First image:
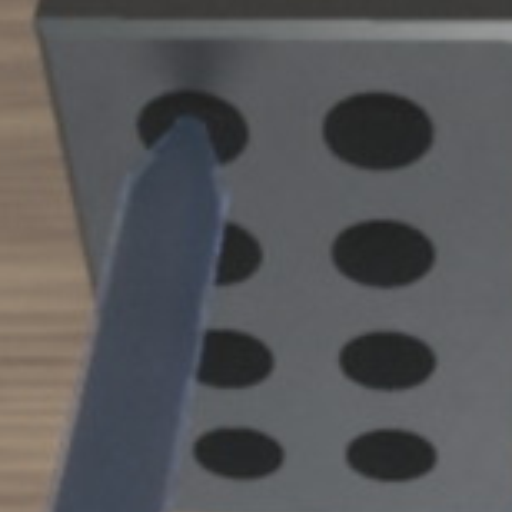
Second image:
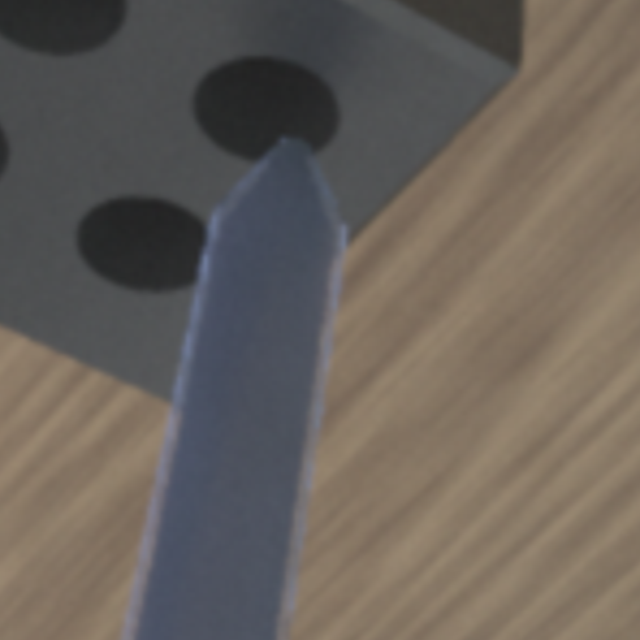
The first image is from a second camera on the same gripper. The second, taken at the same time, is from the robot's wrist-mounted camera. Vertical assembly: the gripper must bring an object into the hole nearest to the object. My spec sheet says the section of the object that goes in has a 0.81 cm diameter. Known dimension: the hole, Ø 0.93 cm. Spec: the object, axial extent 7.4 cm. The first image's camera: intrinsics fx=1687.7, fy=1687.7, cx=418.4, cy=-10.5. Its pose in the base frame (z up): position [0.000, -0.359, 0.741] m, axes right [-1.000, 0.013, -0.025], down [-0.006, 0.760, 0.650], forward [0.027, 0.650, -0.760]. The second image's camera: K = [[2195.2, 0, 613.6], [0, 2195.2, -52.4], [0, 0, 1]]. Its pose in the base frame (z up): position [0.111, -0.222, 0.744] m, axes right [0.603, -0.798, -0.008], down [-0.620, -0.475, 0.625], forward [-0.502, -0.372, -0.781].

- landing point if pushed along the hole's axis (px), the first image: (193, 109)
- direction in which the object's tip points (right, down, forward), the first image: [0.05, -0.66, 0.75]
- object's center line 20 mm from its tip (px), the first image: (147, 325)
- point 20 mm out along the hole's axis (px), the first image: (158, 325)
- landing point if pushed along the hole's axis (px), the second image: (297, 131)
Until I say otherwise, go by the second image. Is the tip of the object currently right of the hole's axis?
yes
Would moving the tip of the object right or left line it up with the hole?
left
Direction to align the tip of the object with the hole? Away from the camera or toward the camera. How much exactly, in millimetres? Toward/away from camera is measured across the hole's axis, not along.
1.3 mm toward
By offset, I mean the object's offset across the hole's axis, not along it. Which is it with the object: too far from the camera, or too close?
Too far from the camera, 1.3 mm.
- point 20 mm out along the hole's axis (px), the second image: (219, 356)
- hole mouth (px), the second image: (266, 111)
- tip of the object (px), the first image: (191, 124)
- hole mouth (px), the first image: (193, 130)
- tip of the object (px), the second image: (293, 149)
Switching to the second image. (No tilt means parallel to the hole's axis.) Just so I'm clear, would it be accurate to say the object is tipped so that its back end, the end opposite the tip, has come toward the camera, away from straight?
Yes
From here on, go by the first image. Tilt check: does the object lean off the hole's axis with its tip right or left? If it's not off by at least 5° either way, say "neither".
neither
